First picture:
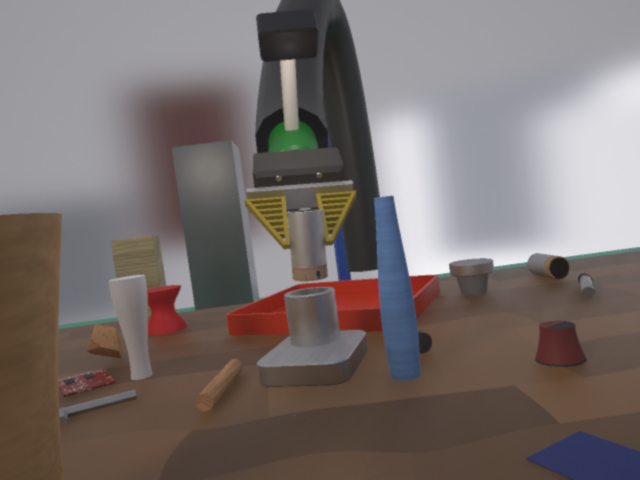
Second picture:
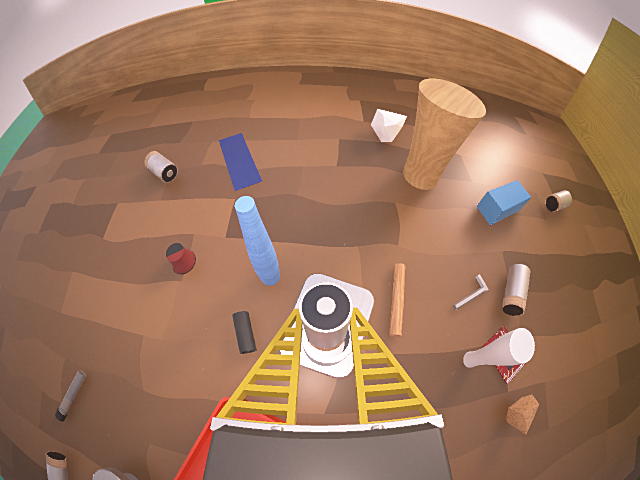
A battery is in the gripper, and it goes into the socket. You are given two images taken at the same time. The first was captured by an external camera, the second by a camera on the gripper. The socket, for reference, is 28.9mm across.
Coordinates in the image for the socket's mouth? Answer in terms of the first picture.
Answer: [309, 291]
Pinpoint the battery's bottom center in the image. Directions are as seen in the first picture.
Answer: [310, 278]
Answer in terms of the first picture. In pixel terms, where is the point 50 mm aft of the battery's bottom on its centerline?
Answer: [304, 210]
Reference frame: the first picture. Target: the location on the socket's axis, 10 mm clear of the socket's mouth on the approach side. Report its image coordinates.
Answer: [307, 278]
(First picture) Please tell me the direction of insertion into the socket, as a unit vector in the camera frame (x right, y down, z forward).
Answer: [0.13, 0.99, 0.05]
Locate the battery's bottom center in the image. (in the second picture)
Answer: [326, 331]
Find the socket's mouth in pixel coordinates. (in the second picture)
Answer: [328, 336]
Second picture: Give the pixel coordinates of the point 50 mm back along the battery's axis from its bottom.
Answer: [325, 306]
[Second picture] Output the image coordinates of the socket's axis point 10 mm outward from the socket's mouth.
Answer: [329, 334]
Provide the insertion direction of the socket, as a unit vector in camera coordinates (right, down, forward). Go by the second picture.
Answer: [-0.02, 0.49, 0.87]
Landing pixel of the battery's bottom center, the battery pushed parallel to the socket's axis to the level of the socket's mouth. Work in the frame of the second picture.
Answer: [325, 334]
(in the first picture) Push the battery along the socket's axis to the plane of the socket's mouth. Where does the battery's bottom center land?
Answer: [312, 291]
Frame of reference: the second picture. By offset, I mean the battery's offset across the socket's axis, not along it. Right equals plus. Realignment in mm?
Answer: 2 mm
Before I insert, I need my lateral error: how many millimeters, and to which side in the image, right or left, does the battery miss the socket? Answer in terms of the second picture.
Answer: 2 mm, left
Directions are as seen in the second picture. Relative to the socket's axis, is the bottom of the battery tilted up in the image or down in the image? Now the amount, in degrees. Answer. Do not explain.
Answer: Down, 4 degrees
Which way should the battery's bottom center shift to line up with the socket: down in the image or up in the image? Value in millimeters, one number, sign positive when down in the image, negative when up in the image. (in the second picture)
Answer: 2
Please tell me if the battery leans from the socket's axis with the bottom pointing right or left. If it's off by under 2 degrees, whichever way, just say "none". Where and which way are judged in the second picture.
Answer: Right
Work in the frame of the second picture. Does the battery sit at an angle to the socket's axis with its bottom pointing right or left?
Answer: Right
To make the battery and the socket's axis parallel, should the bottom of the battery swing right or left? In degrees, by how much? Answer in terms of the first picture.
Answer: Right, 3 degrees
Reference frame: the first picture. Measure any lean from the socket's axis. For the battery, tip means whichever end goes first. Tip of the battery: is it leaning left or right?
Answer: Left.
